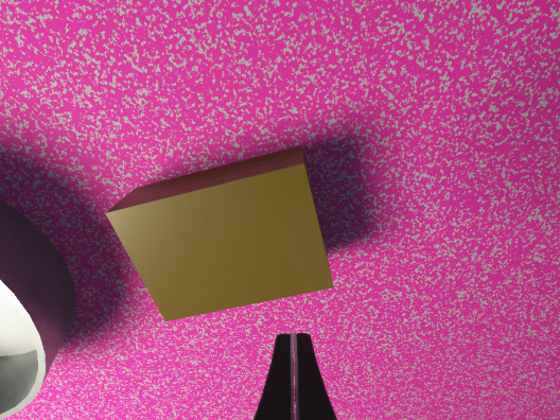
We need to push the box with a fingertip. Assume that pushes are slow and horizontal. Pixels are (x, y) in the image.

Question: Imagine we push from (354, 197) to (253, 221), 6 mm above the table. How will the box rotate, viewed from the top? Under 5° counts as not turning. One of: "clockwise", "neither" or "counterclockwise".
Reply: neither
